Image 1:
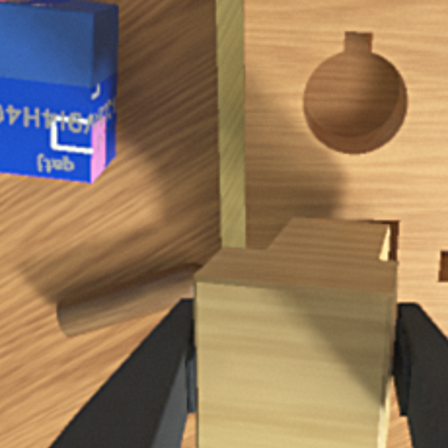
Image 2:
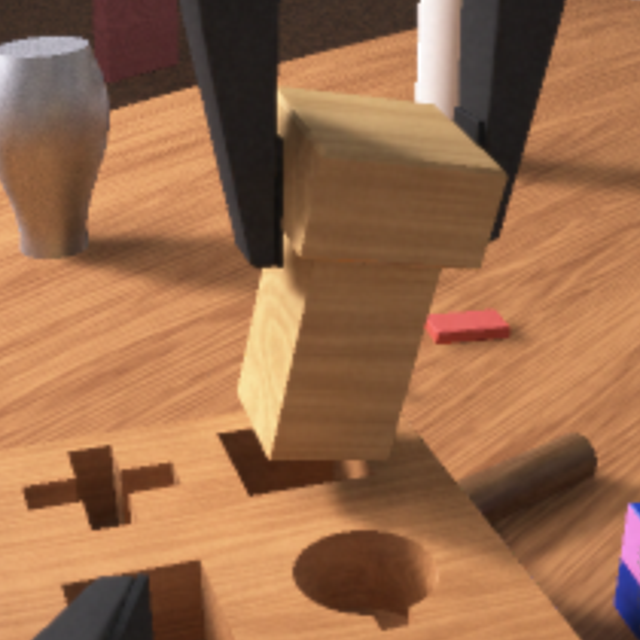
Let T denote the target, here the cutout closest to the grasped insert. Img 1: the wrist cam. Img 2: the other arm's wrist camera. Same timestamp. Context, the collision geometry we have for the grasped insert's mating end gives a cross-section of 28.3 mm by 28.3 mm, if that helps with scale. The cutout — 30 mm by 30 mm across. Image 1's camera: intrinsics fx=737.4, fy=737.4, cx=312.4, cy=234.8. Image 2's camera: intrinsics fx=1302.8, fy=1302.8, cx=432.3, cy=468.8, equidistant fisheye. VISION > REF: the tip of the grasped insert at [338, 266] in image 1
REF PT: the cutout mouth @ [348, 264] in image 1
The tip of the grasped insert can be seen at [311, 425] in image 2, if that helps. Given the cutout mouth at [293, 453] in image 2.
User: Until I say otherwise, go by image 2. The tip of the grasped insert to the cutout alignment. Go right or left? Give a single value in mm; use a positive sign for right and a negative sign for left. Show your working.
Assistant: Tip at [311, 425], cutout at [293, 453]
Gap along the axis ≈ 8.5 mm
Pushed straight in, it lands at [311, 457]
Its miss has a component of 17.2 px right
Scale that way ≈ 4.27 px/mm
Offset = 17.2 / 4.27 = 4.0 mm
Answer: -4.0
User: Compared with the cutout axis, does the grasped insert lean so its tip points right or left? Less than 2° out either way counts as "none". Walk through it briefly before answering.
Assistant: Tip at [311, 425]
50 mm back along its center line: [359, 228]
If it were straight, that would be at [311, 220]
The difference has a component of 47.8 px right
At about 4.7 px/mm, that's 47.8 / 4.7 = 10.2 mm
Its back end leans asin(10.2 / 50) = 12° that way, so its tip points left
Answer: left
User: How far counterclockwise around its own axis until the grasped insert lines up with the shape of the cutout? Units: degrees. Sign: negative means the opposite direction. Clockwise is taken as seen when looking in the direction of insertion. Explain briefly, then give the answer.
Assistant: Across its tip, its midline runs from [252, 425] to [367, 426]
Matched to the cutout, that would run from [252, 425] to [367, 426]
So it's rolled about 0°
Answer: 0
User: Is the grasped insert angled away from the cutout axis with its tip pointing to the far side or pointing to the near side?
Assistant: far side
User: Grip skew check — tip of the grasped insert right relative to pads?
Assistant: no
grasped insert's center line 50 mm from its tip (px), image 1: [308, 332]
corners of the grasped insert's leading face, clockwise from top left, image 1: [293, 216], [389, 224], [383, 315], [290, 306]
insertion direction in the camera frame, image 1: [-0.01, -0.37, 0.93]
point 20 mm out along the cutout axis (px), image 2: [293, 377]
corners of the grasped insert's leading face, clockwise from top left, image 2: [237, 392], [348, 394], [387, 460], [269, 460]
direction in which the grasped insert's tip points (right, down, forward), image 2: [-0.25, 0.82, 0.52]
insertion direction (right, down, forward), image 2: [-0.04, 0.86, 0.51]
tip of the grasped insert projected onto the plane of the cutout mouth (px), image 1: [337, 255]
